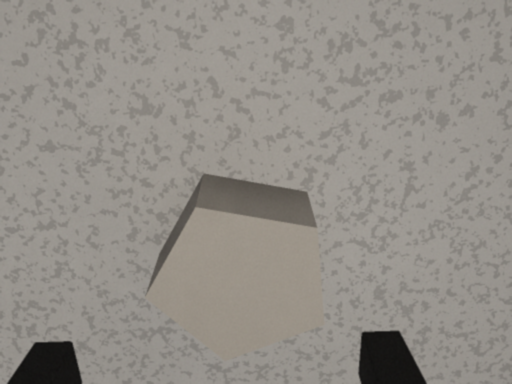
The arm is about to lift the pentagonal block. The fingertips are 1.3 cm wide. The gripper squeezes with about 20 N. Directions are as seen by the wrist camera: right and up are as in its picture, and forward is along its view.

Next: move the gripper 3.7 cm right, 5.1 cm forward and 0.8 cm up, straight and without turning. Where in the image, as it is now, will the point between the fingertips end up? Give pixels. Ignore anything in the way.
[337, 283]

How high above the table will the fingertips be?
1.1 cm

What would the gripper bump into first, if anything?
The pentagonal block
